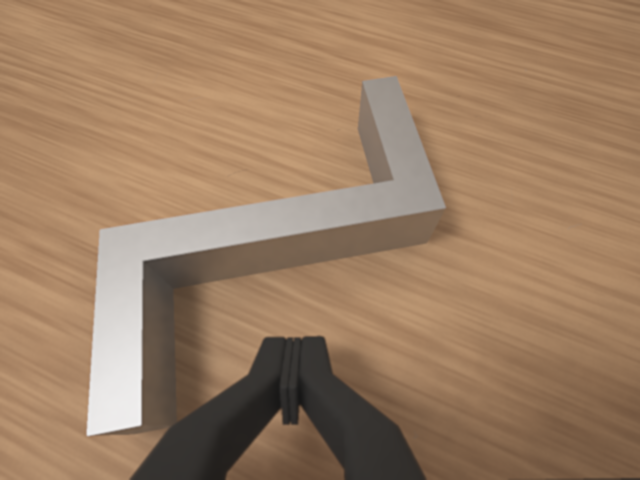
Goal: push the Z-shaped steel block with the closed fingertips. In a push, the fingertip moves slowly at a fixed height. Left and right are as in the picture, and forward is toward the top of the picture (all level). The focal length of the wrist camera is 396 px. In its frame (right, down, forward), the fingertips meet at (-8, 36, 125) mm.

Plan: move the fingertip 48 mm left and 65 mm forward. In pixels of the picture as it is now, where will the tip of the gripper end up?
(175, 181)

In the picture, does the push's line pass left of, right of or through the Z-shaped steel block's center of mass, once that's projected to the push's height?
Left of it

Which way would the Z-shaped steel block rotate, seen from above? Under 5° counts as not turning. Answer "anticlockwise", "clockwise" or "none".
clockwise

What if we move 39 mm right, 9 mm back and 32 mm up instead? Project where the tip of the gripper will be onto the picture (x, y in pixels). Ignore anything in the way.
(451, 368)

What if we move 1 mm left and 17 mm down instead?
(295, 362)

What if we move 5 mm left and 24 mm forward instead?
(280, 283)

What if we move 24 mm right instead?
(369, 353)
